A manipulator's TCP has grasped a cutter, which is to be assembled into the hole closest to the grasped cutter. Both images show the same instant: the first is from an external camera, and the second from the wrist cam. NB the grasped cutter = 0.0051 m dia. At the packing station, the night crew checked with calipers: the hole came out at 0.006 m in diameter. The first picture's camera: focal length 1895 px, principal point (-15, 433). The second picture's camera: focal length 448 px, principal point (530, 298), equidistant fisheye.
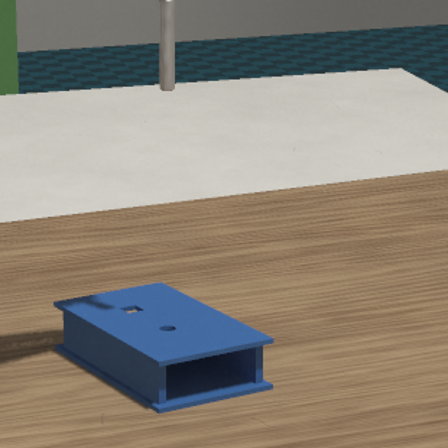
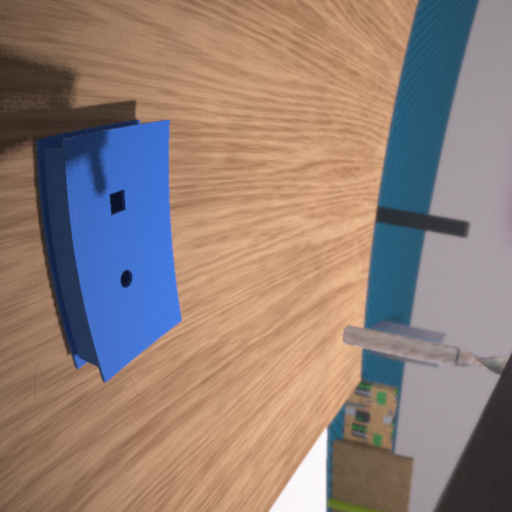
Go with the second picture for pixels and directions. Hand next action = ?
It's lined up and straight, so push it straight in.

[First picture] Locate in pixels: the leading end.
(167, 90)

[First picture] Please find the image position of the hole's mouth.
(167, 328)

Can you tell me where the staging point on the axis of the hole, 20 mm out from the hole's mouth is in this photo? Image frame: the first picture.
(167, 274)

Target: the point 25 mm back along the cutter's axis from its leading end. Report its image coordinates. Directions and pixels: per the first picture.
(167, 15)

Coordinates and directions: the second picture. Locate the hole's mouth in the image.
(126, 278)

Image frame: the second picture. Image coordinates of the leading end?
(345, 334)

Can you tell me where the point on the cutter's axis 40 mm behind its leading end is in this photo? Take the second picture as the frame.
(493, 364)

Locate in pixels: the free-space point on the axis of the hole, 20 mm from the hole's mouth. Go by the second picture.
(164, 289)

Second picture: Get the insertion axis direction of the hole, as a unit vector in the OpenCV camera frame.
[-0.98, -0.18, -0.07]

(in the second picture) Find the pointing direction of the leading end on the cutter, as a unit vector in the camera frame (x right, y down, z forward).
[-0.98, -0.18, -0.07]

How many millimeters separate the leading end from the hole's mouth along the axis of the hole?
85.4 mm

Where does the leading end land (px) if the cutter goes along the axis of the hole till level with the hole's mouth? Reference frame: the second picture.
(126, 279)

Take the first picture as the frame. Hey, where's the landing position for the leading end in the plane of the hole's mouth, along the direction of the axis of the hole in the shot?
(167, 328)
